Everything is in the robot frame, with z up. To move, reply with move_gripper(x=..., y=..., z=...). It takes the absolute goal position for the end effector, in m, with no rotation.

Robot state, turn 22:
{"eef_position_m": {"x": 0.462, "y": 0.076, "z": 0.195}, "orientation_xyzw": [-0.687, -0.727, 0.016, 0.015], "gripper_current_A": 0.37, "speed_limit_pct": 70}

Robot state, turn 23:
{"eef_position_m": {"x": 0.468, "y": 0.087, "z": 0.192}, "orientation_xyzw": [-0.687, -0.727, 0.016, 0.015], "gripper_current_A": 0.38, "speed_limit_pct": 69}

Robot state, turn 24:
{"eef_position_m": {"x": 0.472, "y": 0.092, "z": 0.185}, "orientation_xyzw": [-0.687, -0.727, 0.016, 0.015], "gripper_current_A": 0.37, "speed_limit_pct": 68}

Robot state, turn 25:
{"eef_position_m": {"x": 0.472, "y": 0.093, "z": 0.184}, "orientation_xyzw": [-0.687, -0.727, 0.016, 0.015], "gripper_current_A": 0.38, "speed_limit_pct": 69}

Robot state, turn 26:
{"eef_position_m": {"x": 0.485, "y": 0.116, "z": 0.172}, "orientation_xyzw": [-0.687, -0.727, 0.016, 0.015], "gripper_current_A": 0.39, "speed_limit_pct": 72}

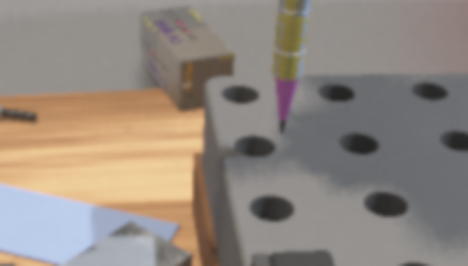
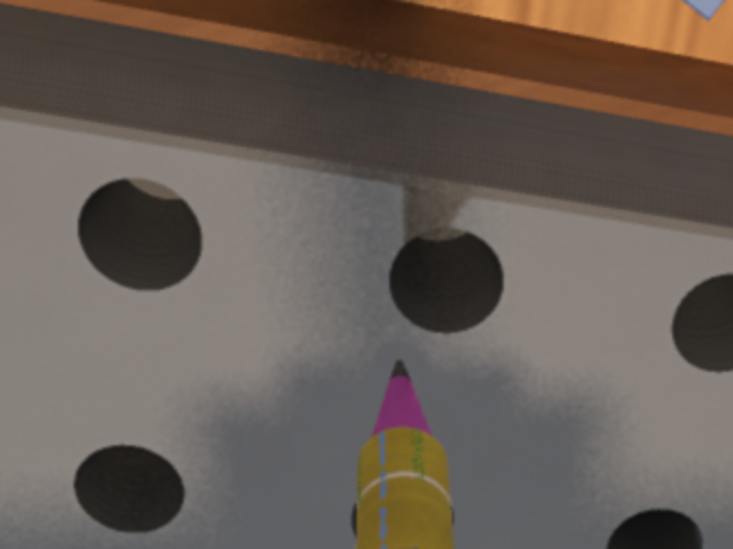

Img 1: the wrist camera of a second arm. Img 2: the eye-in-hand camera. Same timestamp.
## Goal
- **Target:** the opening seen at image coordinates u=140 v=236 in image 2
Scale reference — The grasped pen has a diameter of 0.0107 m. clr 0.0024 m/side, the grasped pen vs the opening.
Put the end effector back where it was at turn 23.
move_gripper(x=0.468, y=0.087, z=0.192)
